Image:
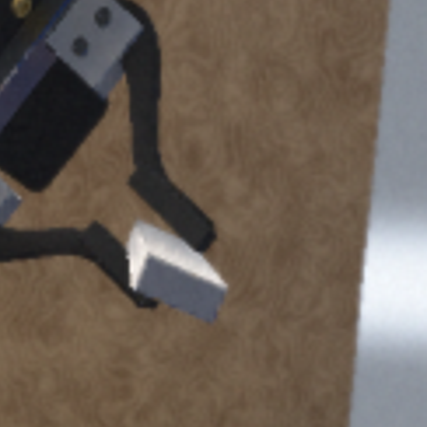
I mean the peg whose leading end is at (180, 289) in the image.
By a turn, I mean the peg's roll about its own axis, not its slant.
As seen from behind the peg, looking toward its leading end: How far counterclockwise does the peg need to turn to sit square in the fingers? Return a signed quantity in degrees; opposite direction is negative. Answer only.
20
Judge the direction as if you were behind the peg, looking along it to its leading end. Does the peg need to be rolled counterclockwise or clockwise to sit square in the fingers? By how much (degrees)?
Counterclockwise, 20 degrees
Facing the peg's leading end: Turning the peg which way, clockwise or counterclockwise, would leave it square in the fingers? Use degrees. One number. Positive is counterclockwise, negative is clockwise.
-20
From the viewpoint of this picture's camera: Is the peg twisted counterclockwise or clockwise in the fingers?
Counterclockwise
